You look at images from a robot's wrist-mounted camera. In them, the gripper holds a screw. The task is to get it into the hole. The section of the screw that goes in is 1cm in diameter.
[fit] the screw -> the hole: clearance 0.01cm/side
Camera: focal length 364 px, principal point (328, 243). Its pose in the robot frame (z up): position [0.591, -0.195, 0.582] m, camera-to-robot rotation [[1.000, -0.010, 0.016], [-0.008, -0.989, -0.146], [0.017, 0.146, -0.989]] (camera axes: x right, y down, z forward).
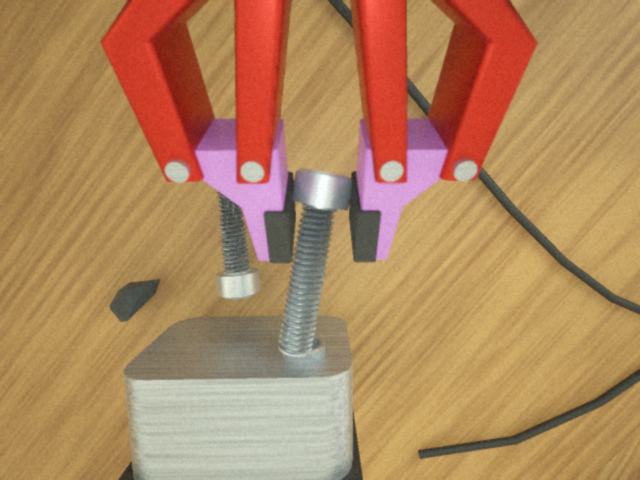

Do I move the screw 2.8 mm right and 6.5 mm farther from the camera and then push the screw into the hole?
No. Tilt the screw's back end 10.5° left, pivoting on its tip. Then make that move, and slide it straight in.
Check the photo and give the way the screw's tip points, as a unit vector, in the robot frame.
[-0.18, -0.98, -0.01]
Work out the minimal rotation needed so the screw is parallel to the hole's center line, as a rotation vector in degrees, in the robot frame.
[0, 0, 11]
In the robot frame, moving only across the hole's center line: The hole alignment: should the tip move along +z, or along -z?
-z
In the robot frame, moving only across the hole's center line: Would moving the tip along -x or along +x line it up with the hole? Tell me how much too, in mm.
+x, 2.3 mm
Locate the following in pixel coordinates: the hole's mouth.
(303, 342)
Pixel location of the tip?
(294, 349)
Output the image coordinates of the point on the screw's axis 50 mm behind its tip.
(325, 173)
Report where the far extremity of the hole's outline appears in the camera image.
(303, 336)
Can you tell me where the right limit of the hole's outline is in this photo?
(320, 342)
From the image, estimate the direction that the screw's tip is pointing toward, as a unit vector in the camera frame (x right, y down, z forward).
[-0.18, 0.97, 0.15]
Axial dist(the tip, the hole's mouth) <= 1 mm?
yes
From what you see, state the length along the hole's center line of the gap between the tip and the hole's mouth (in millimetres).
1.0 mm
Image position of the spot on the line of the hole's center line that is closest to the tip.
(303, 339)
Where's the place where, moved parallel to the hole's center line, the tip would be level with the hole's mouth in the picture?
(294, 352)
